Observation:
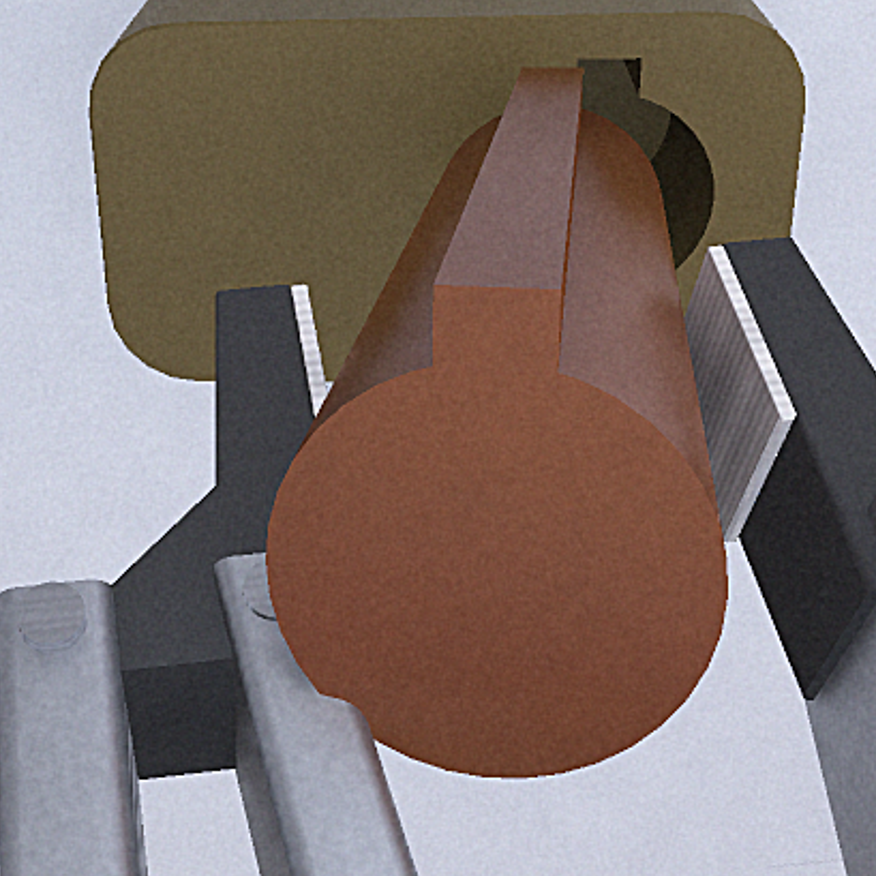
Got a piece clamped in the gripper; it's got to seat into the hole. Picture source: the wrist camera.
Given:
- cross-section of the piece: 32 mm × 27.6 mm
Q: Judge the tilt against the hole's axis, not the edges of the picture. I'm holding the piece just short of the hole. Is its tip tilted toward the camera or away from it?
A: Away from the camera.
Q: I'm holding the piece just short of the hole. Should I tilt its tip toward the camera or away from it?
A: Toward the camera.
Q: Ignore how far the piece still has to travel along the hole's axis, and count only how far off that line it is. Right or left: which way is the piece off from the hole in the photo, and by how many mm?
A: Left, 7 mm
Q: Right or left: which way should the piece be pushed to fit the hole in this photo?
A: It should be pushed to the right.
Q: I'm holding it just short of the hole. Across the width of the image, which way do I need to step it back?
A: To the right.
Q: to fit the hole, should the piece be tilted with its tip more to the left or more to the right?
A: left
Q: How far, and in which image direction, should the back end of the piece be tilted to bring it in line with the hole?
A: 4° to the right
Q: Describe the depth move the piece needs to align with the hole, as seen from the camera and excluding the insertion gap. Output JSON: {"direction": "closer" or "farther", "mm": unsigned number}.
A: {"direction": "farther", "mm": 3}
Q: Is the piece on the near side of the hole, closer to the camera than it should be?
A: Yes
